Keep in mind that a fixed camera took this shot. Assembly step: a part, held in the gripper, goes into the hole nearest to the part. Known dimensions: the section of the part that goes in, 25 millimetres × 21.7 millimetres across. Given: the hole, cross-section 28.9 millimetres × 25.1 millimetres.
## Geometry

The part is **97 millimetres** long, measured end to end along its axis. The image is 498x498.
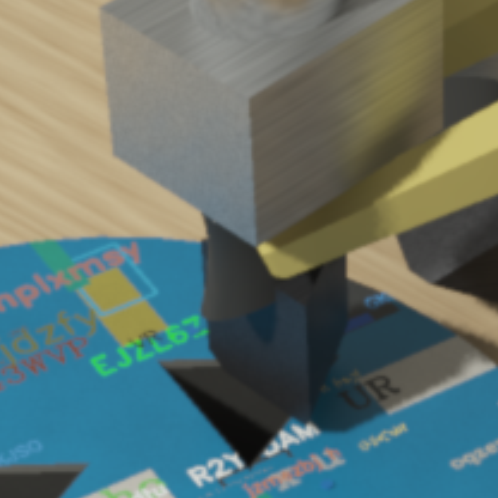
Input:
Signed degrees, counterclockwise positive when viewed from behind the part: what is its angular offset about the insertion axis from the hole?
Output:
+13
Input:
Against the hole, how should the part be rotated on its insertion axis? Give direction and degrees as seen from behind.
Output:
Clockwise 13°
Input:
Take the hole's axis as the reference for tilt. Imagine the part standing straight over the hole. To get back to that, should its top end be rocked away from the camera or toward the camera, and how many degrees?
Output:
Toward the camera, 2 degrees.
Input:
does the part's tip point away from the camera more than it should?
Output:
no
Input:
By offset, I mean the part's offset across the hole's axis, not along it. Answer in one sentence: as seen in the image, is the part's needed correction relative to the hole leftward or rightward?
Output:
Its needed correction is leftward.
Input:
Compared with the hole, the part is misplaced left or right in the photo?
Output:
Right
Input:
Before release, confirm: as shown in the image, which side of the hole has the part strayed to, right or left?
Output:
Right
